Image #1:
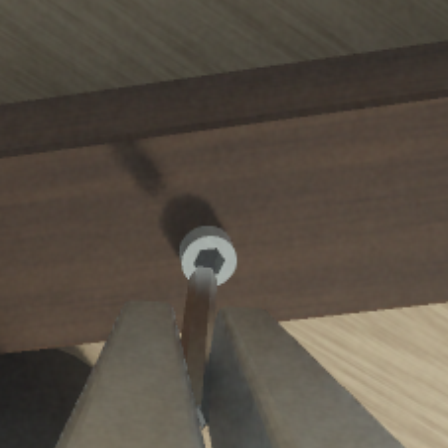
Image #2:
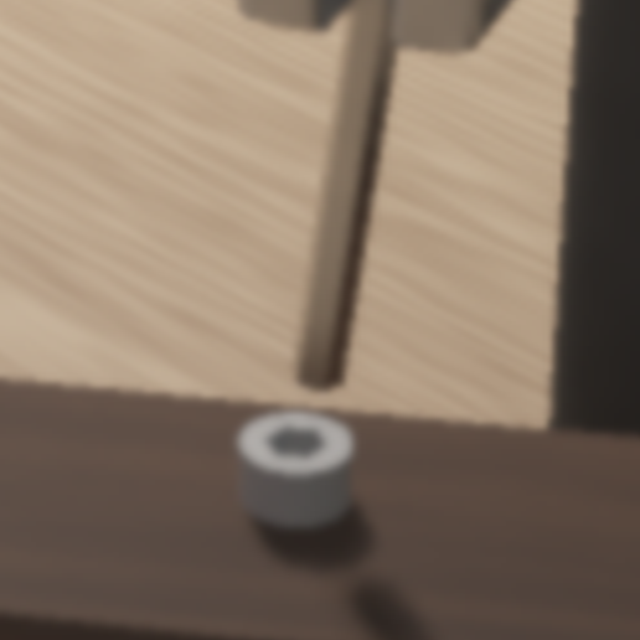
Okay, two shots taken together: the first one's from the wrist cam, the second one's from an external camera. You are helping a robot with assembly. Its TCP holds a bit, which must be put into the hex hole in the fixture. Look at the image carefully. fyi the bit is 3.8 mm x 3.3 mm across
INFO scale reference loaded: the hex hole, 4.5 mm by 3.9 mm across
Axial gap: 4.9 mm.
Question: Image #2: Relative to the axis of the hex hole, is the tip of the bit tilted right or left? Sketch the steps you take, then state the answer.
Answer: Tip at [317, 379]
20 mm back along its center line: [357, 129]
If it were straight, that would be at [320, 114]
The difference has a component of 36.4 px right
At about 15.19 px/mm, that's 36.4 / 15.19 = 2.4 mm
Its back end leans asin(2.4 / 20) = 7° that way, so its tip points left
=> Left
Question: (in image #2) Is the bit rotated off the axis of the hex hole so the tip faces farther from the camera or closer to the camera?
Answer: Farther
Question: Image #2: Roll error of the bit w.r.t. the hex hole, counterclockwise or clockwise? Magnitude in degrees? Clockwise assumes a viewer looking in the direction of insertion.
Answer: Clockwise, 12°
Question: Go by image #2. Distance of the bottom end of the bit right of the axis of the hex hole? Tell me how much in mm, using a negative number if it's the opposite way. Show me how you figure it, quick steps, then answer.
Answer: Tip at [317, 379], hex hole at [296, 442]
Gap along the axis ≈ 4.9 mm
Pushed straight in, it lands at [316, 441]
Its miss has a component of 20.5 px right
Scale that way ≈ 14.56 px/mm
Offset = 20.5 / 14.56 = 1.4 mm
=> 1.4
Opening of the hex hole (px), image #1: [209, 262]
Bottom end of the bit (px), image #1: [203, 278]
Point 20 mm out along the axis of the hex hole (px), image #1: [227, 320]
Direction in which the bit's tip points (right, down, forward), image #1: [0.19, -0.42, 0.89]
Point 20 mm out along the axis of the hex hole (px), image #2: [298, 180]
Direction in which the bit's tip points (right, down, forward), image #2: [-0.10, 0.89, 0.44]
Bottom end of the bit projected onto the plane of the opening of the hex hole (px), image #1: [199, 265]
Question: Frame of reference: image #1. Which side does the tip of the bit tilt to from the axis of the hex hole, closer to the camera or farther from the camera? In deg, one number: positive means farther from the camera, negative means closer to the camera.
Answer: 6
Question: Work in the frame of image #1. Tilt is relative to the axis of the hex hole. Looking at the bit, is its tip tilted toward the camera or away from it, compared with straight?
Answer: away
